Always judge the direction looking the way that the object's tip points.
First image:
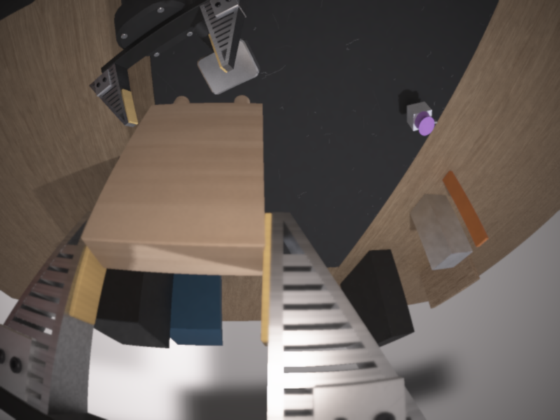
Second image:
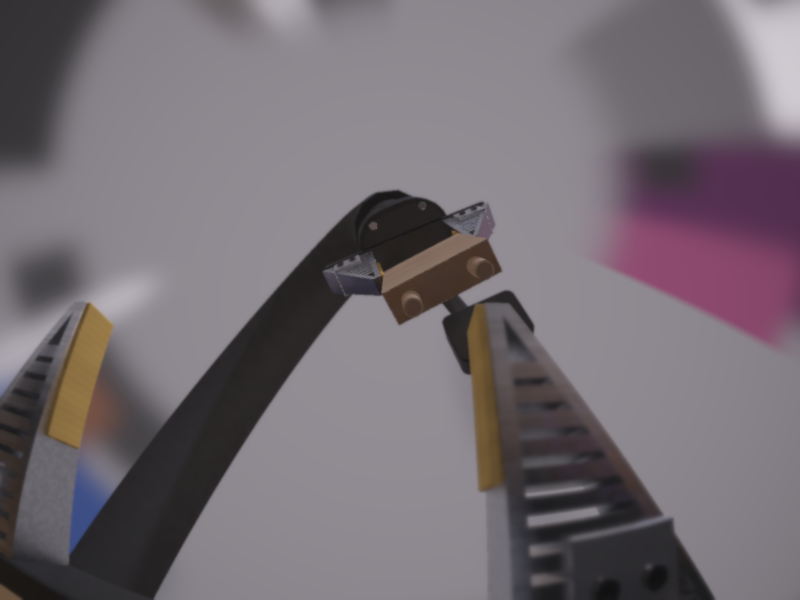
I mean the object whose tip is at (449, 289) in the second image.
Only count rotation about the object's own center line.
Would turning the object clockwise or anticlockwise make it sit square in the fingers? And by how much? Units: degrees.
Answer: Anticlockwise, 5°
